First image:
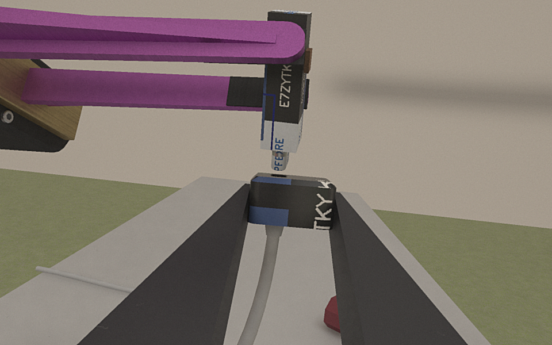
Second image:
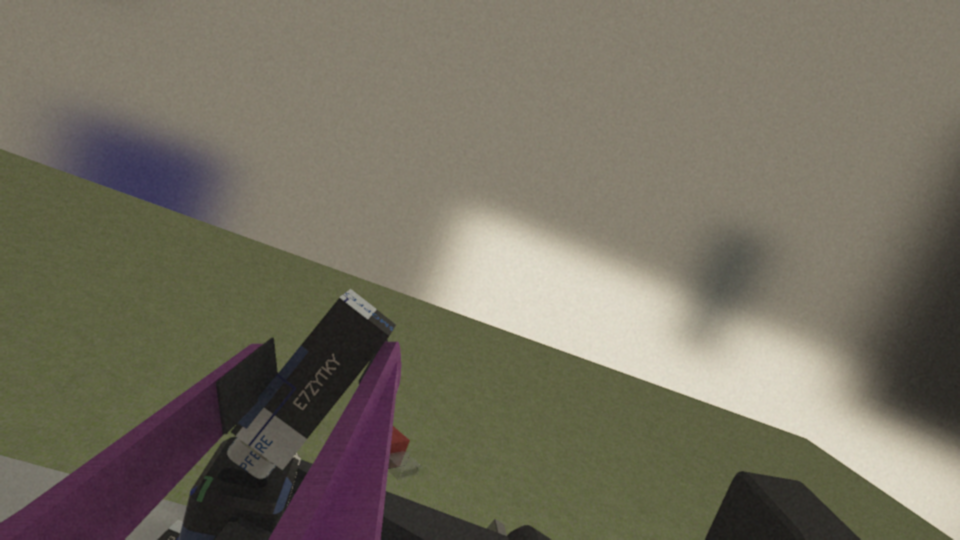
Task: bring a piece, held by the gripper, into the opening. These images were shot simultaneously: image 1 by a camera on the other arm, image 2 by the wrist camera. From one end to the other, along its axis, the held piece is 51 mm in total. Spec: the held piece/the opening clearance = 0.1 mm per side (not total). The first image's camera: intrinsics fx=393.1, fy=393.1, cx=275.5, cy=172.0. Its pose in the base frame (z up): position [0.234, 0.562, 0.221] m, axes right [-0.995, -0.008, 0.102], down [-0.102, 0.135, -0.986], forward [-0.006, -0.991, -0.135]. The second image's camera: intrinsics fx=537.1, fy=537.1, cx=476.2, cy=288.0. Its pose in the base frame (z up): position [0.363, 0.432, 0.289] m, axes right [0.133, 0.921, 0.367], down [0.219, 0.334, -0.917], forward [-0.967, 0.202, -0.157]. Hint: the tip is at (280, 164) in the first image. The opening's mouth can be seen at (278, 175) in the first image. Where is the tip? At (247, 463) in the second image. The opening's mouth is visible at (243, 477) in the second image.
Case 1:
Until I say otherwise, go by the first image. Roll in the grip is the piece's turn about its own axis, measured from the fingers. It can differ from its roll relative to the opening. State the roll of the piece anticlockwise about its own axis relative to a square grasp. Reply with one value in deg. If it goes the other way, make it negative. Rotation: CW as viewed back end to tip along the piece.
2
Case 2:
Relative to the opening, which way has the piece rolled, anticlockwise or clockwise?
Clockwise
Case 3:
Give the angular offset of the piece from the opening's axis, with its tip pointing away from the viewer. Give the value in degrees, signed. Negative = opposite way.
22
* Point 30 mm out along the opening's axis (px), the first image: (286, 92)
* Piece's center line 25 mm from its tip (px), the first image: (284, 96)
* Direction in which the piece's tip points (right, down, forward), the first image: [-0.06, 0.90, 0.43]
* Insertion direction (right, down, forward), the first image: [-0.09, 0.99, 0.07]
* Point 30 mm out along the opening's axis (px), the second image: (270, 372)
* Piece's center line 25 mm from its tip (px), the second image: (305, 391)
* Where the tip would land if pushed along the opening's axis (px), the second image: (243, 477)
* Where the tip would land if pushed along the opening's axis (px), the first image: (279, 175)
